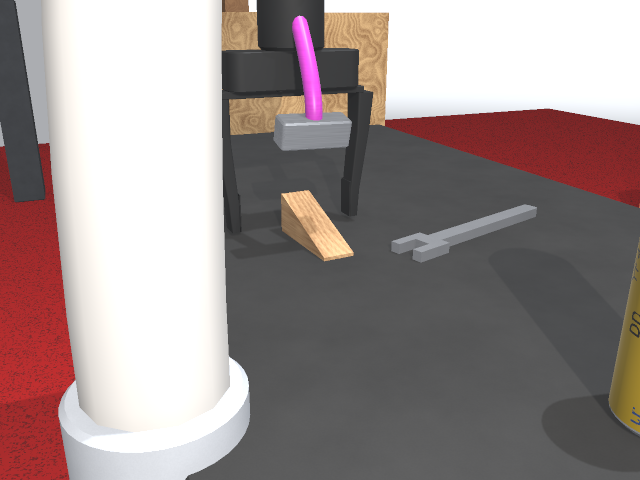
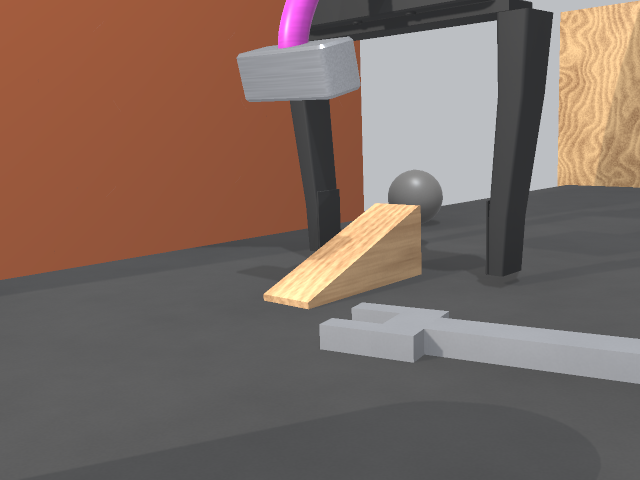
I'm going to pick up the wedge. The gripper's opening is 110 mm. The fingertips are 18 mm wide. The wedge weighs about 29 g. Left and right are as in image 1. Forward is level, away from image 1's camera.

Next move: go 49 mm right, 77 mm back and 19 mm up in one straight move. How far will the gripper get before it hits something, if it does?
All the way
